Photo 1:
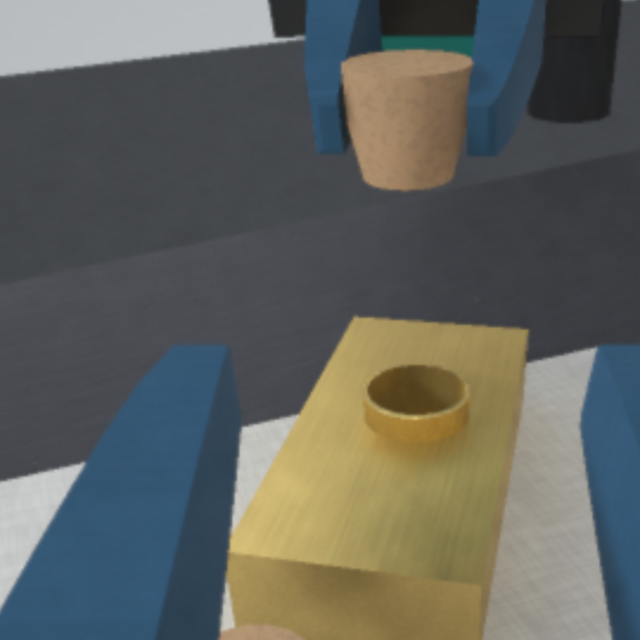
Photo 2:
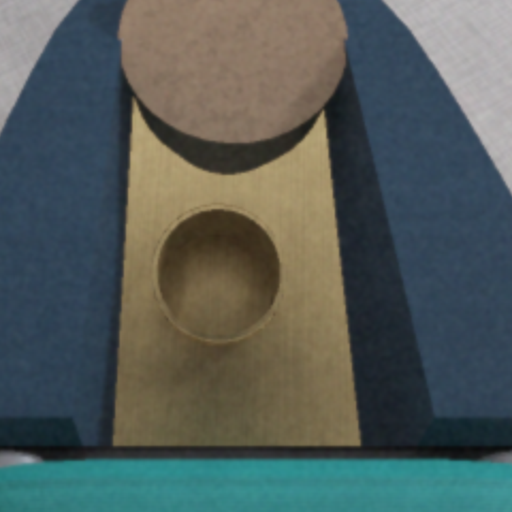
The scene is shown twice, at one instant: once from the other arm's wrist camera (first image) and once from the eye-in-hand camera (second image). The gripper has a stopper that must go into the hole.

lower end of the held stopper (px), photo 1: [408, 176]
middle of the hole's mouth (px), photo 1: [416, 388]
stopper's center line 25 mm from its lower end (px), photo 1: [407, 62]
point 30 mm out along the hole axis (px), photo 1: [415, 292]
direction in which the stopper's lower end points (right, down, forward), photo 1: [0.03, 0.84, 0.54]
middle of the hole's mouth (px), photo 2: [218, 270]
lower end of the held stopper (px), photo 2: [226, 110]
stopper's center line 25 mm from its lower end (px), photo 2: [233, 35]
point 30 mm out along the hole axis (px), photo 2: [222, 239]
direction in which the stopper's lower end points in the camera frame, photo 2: [0.00, 0.43, 0.90]
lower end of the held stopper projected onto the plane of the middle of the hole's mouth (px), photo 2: [218, 216]
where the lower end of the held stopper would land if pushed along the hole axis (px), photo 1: [410, 411]

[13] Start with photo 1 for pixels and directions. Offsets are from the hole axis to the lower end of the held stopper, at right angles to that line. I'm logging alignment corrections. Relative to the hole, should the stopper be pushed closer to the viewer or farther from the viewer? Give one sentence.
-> It should be pushed farther from the viewer.

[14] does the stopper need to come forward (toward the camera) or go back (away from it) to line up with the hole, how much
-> back, 12.1 mm

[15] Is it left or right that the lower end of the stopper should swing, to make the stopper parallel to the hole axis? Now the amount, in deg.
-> 0°

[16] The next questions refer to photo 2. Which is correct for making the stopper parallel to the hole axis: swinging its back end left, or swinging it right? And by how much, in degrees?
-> 0°

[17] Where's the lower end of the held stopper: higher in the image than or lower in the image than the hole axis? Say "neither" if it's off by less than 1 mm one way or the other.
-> higher

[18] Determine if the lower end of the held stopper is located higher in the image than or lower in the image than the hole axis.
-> higher
